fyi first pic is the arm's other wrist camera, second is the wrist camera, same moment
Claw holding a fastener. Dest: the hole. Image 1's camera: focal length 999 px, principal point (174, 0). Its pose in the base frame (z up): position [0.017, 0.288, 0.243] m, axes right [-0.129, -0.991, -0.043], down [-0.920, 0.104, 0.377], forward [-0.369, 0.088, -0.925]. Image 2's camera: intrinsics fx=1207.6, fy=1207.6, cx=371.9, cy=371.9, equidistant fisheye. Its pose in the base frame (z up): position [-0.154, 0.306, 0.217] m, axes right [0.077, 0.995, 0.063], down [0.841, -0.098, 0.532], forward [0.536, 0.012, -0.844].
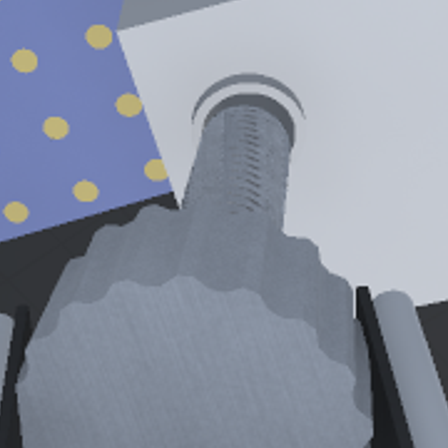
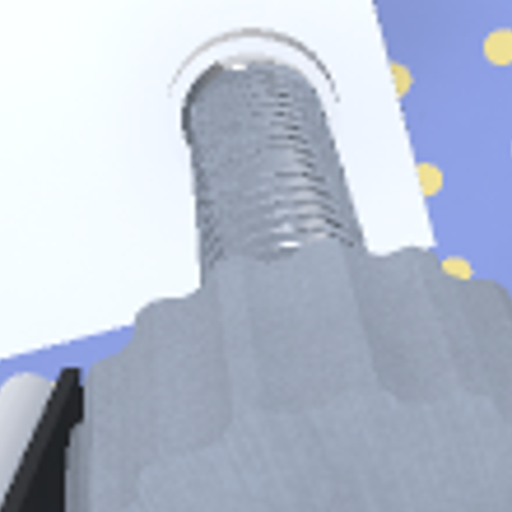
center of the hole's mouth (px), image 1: (248, 134)
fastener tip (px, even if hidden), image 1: (245, 145)
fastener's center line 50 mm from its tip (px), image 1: (221, 268)
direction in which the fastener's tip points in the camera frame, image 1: [0.15, -0.28, 0.95]
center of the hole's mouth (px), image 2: (251, 120)
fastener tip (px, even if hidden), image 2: (256, 122)
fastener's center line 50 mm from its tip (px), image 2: (295, 324)
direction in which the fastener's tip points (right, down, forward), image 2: [-0.17, -0.61, 0.77]
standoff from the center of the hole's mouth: 3.2 mm
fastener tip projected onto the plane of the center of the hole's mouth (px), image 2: (256, 114)
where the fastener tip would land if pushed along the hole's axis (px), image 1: (245, 137)
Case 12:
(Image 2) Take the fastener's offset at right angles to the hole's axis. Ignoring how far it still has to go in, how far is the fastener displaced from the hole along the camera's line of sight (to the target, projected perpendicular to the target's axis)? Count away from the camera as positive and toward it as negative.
-0.9 mm
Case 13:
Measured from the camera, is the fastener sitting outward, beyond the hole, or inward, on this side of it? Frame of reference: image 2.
Inward
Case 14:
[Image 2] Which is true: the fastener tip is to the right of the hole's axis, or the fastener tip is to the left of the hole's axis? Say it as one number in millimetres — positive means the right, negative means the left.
0.6
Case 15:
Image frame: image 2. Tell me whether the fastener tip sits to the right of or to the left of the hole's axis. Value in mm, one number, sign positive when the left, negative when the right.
-0.6
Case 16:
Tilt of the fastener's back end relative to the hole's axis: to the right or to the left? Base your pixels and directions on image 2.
right
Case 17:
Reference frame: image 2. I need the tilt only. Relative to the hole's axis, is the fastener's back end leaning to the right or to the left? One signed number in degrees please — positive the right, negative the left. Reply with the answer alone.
7
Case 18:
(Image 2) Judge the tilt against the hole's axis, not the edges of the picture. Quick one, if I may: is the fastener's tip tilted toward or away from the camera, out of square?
Toward
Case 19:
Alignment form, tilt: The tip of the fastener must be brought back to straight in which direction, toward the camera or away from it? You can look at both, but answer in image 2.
The tip must be brought back 5° away from the camera.
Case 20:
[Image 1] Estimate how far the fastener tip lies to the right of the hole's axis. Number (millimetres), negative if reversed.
-0.8
